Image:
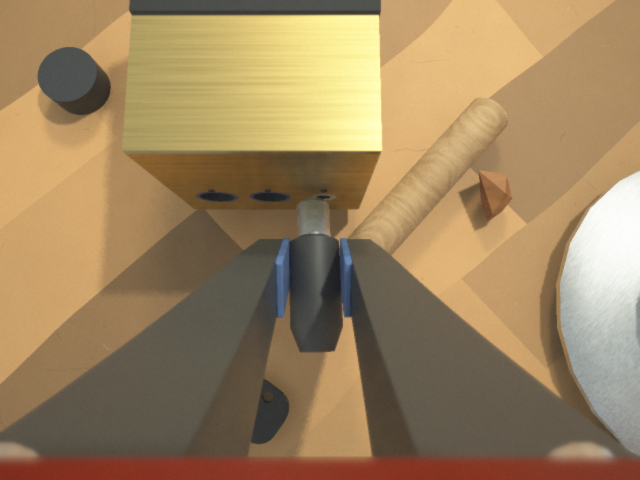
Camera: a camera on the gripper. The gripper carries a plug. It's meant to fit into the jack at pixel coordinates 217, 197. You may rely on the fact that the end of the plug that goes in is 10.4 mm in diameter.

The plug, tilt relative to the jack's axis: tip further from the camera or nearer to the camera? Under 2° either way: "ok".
further
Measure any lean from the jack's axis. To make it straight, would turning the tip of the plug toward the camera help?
Yes
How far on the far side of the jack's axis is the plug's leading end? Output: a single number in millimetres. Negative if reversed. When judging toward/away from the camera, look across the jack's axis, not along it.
-6
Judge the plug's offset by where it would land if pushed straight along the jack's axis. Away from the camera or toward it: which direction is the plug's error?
Toward the camera.
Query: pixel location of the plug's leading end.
[312, 201]
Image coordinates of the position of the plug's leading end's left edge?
[301, 201]
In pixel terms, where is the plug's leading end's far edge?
[311, 205]
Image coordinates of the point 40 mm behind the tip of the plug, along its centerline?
[316, 327]
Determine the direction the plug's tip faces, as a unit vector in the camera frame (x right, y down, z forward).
[-0.03, -0.96, 0.29]
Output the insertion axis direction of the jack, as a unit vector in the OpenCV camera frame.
[0.00, -0.99, 0.15]
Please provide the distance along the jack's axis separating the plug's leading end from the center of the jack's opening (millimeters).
2 mm
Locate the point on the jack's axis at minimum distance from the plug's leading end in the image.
[217, 203]
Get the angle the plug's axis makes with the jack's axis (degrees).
8°
